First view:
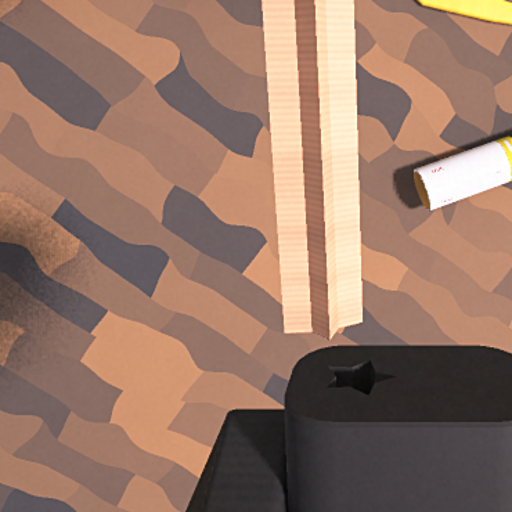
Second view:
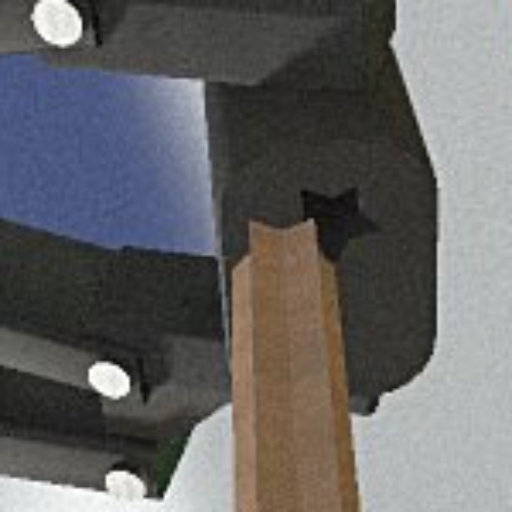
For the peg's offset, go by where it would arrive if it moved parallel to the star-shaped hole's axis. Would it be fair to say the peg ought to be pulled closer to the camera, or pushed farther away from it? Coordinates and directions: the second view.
pushed
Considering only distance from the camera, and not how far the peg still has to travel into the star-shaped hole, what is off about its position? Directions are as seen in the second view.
It is too close to the camera
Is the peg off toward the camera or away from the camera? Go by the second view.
toward the camera
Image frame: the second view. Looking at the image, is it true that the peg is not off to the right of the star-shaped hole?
Yes
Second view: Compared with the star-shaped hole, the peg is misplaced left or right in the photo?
Left
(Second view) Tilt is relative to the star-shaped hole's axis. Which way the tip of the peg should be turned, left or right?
It should be turned to the left.
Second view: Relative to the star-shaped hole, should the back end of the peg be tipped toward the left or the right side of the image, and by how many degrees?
Toward the right side, 3 degrees
